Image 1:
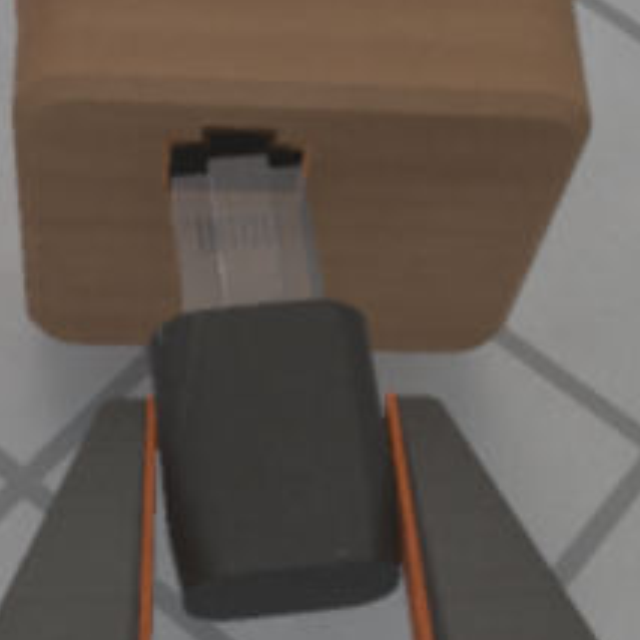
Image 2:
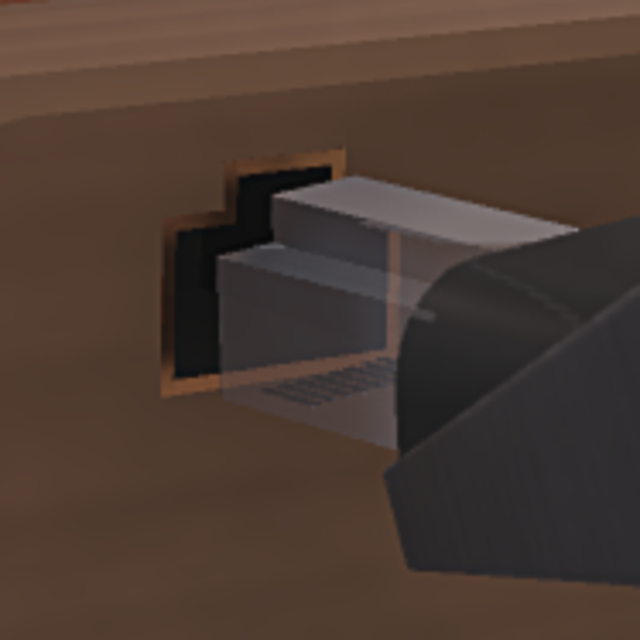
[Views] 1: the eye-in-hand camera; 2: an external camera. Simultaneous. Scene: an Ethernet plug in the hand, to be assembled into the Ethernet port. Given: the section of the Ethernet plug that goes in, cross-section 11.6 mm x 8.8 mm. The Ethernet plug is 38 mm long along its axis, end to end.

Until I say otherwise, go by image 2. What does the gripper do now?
Tilt the Ethernet plug's tail end 2 degrees down in the image and 5 degrees closer to the camera, pivoting on its tip. Roll it 4 degrees clockwise, as seen from its tail end. Then guide it straight in.

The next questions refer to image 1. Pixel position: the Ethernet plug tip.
(236, 191)

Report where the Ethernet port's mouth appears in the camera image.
(234, 170)

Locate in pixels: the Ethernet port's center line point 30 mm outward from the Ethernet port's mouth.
(241, 472)

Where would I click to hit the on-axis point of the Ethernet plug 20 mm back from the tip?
(264, 388)

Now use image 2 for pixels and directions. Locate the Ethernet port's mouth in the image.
(282, 291)

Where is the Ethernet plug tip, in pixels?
(313, 302)

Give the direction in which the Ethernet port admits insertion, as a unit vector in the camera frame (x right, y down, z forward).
[-0.64, -0.20, 0.74]

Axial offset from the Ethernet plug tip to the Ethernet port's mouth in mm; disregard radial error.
2 mm

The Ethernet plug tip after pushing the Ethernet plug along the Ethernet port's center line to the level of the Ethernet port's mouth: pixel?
(284, 292)

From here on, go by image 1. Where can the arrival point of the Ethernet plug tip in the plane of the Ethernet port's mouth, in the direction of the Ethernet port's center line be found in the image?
(235, 170)
